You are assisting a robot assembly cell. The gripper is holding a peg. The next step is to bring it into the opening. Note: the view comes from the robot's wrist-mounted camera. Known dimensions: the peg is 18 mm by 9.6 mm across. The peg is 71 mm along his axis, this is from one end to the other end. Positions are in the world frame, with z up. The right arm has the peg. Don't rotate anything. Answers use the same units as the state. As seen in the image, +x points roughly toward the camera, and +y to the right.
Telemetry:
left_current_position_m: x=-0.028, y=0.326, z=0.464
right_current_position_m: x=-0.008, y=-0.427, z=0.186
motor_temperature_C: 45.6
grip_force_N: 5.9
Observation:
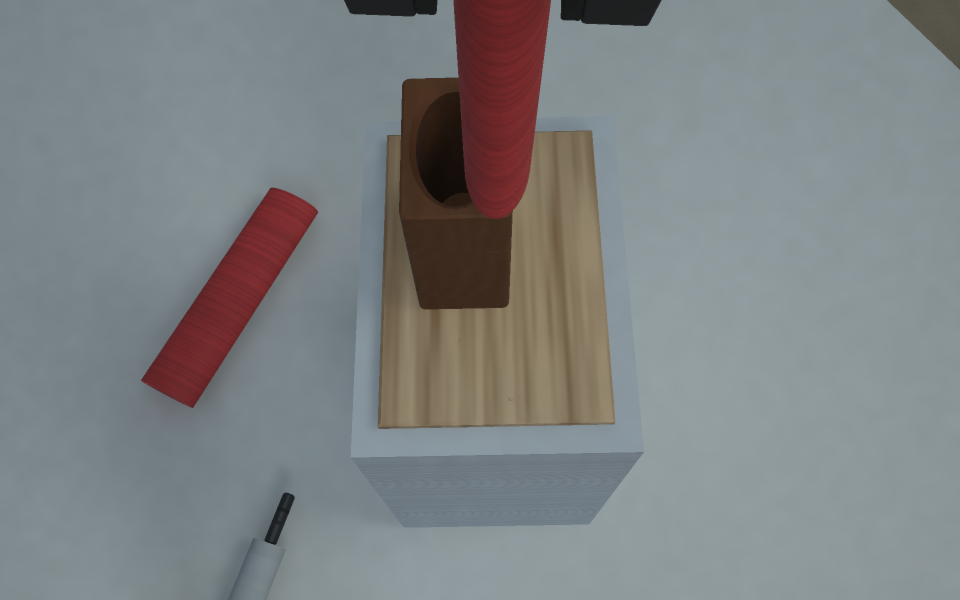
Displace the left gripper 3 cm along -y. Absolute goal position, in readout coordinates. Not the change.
x=-0.028, y=0.296, z=0.464

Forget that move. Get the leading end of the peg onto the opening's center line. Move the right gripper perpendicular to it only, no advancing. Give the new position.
x=-0.013, y=-0.433, z=0.186
